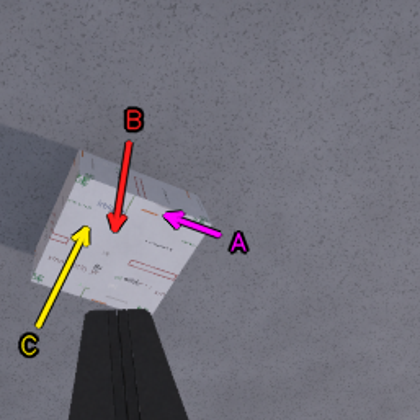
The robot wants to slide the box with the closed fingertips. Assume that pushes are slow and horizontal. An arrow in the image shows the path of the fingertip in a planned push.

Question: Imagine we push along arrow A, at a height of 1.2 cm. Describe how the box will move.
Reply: It slides, and turns counterclockwise by about 15° (seen from above).

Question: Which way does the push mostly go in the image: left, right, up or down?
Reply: left

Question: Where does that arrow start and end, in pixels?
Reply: From [218, 234] to [167, 215]
